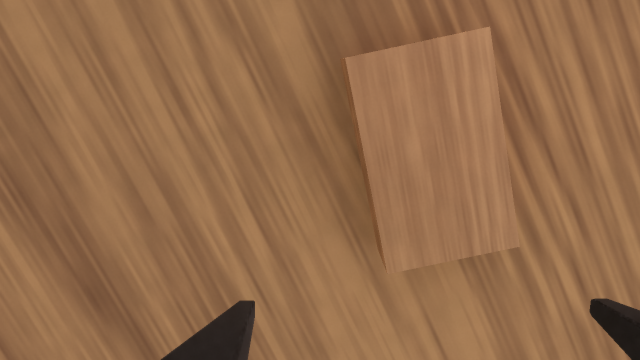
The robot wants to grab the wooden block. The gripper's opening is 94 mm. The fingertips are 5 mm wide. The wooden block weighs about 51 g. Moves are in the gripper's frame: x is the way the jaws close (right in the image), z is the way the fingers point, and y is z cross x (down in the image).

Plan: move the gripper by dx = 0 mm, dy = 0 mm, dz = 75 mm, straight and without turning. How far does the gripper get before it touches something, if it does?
About 58 mm
